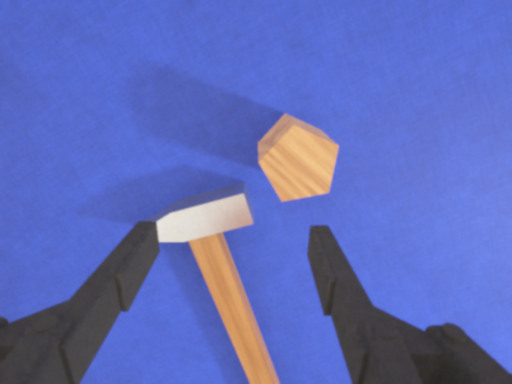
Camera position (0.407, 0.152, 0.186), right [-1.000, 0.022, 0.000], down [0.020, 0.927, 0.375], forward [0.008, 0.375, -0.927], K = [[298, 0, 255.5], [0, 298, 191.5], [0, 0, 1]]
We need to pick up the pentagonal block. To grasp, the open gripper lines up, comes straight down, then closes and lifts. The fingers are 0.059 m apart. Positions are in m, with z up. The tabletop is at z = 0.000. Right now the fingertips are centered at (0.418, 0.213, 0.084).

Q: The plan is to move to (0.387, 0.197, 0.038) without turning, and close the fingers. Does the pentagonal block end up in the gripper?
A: Yes.
